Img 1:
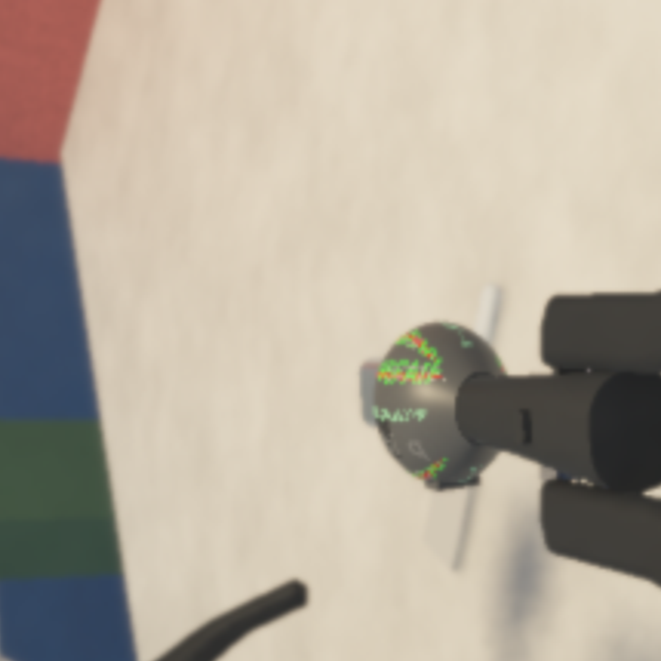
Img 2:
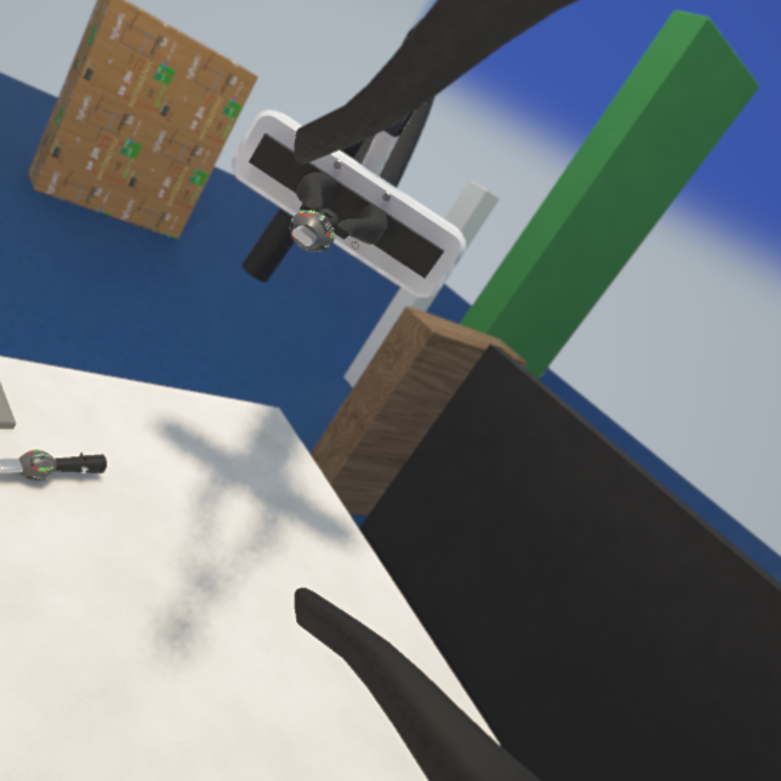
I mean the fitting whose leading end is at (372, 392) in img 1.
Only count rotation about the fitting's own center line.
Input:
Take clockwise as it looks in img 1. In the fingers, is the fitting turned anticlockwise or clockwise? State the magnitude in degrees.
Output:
4.5 degrees anticlockwise

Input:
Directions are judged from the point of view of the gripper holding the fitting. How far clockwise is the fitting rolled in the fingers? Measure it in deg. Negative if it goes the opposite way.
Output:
-4.5
